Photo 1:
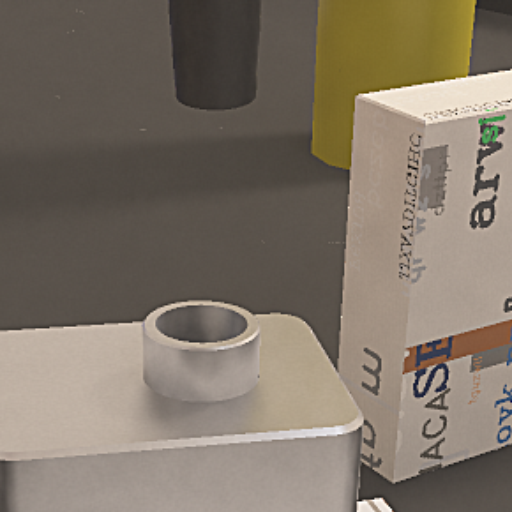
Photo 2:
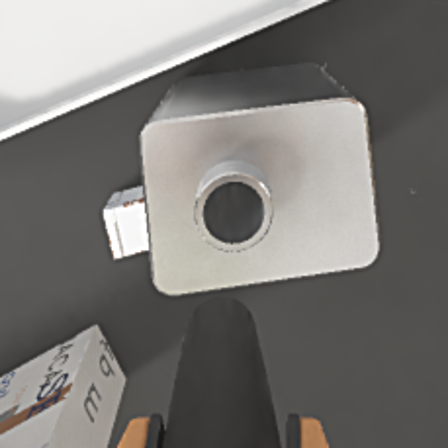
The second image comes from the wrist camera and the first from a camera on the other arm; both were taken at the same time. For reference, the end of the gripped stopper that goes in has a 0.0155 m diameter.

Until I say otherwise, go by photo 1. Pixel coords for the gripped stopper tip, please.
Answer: (215,95)
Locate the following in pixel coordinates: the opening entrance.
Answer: (201,323)
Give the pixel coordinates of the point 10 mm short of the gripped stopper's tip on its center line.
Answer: (215,35)
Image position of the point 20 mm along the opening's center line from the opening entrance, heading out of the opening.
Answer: (202,214)
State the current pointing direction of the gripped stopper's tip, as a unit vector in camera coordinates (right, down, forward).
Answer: [0.00, 0.81, 0.59]
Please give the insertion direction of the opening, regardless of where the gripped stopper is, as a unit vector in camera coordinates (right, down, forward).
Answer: [-0.02, 0.86, 0.50]
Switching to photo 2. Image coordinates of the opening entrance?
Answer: (233,212)
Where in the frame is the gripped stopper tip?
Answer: (220,334)
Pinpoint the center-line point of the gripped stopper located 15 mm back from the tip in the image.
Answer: (221,387)
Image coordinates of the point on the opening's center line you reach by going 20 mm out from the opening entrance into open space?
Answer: (233,251)
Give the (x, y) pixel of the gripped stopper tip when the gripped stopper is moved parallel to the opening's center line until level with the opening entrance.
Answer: (224,235)
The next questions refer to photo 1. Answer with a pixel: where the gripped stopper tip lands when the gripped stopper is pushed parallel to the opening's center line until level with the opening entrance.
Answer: (212,309)
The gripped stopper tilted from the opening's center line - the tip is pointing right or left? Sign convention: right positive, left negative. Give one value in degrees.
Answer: 1
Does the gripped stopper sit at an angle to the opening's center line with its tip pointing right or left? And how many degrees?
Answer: right, 1°
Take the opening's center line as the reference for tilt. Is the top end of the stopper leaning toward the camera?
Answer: Yes
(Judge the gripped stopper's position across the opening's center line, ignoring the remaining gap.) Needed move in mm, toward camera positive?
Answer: 6 mm
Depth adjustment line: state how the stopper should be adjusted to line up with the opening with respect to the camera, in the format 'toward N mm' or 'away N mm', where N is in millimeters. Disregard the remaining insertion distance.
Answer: toward 6 mm
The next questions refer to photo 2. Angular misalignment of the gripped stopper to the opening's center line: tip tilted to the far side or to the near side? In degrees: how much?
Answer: far side, 6°
